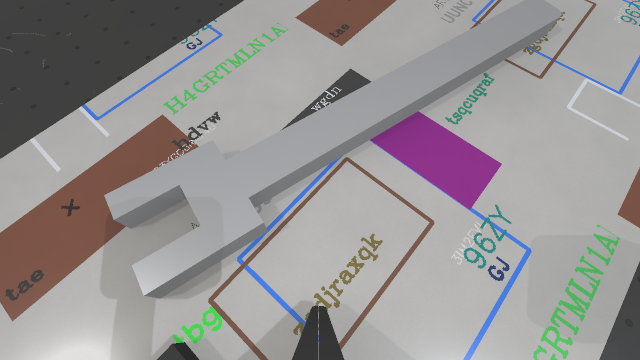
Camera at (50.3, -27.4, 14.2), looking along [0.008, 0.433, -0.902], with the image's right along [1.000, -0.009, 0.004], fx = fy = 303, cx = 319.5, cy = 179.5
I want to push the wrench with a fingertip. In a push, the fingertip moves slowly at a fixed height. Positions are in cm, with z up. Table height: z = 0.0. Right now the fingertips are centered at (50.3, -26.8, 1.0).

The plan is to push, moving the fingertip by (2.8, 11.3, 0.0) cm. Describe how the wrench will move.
It slides along with almost no turn.

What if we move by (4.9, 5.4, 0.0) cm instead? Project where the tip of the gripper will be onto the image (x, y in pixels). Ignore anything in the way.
(420, 187)

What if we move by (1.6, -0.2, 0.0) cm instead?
(359, 314)
